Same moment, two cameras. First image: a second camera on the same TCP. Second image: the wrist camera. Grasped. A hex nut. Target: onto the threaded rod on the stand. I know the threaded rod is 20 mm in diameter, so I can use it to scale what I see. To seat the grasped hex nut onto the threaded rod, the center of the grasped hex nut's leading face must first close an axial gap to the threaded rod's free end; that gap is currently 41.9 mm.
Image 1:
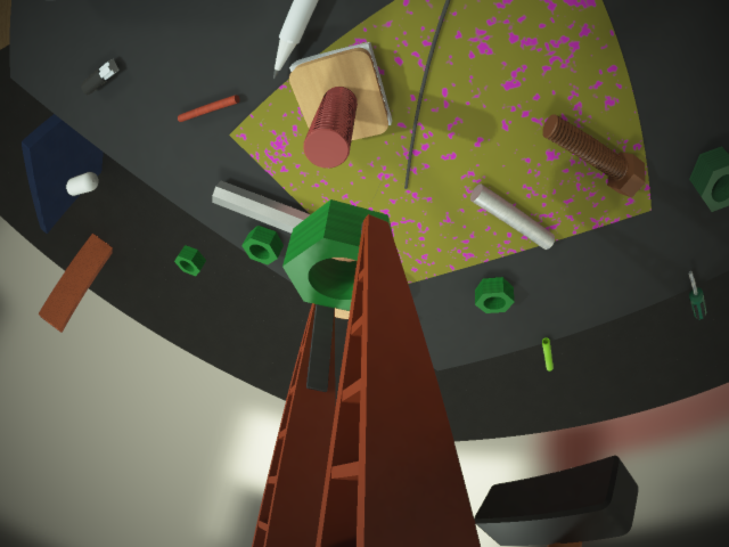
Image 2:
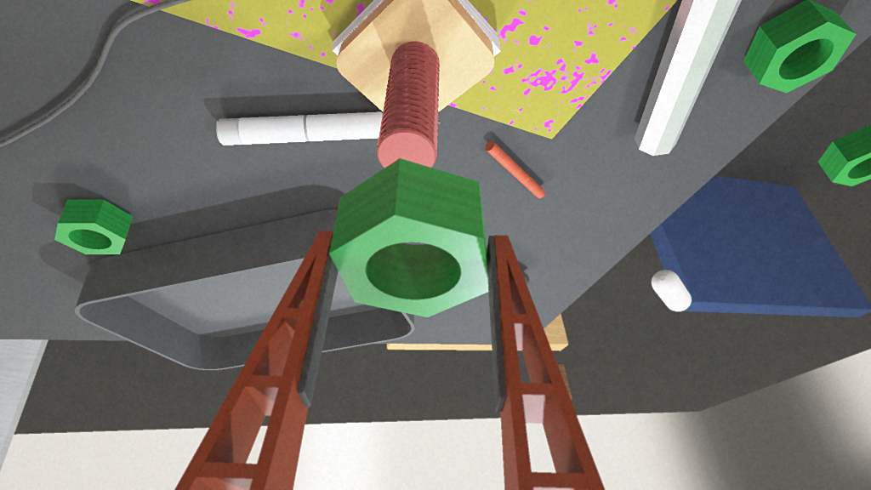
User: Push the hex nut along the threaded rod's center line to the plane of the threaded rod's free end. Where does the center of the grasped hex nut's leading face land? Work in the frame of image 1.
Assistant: (354, 173)

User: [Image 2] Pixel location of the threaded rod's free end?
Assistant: (406, 155)

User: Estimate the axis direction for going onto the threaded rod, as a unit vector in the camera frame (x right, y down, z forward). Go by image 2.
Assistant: [0.02, -0.77, 0.64]

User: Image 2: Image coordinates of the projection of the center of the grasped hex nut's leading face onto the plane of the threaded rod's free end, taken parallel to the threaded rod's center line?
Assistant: (423, 114)

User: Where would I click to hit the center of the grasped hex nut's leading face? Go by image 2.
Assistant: (416, 216)

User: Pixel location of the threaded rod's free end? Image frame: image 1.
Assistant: (326, 149)

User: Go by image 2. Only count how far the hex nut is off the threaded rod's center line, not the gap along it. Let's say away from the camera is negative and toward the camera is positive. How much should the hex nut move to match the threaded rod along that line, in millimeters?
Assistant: -16.0 mm

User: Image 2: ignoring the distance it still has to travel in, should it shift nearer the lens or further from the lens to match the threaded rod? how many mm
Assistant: further from the lens, 16.0 mm

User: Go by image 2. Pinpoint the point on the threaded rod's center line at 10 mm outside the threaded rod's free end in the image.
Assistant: (404, 176)

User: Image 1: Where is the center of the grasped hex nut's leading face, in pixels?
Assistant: (346, 240)

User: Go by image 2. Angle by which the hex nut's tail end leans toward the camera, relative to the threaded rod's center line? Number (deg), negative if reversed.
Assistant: 0

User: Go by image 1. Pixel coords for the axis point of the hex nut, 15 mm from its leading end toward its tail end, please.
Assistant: (342, 275)

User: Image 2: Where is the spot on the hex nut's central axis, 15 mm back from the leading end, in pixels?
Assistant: (413, 265)

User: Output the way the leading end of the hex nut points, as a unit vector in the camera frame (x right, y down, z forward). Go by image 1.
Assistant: [0.05, -0.76, 0.65]

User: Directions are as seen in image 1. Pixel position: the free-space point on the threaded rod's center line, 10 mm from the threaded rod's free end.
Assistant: (322, 161)

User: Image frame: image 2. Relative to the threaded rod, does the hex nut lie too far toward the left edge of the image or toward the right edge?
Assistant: It lies too far toward the right edge.

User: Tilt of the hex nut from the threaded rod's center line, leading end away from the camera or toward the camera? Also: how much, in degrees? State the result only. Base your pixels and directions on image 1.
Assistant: toward, 1°

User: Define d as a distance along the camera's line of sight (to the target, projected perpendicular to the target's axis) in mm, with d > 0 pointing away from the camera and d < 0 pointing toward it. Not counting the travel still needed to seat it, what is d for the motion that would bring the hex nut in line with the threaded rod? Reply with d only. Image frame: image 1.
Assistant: -9.5

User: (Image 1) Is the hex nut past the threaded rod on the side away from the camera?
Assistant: Yes
